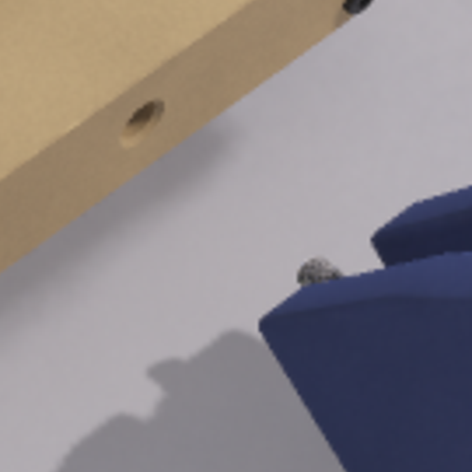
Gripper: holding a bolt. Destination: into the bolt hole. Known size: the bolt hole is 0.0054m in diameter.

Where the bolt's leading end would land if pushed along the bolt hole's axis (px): (142, 123)
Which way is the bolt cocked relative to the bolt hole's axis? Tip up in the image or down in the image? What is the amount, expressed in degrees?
Down, 1.9°
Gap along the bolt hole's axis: 27 mm
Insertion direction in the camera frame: [-0.65, -0.65, 0.39]
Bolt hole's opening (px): (142, 123)
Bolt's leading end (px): (307, 267)
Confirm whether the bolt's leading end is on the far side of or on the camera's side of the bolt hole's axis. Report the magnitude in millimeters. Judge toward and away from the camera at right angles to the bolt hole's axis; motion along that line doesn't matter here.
0 mm
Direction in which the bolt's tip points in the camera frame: [-0.66, -0.62, 0.43]
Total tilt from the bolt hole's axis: 2.9°
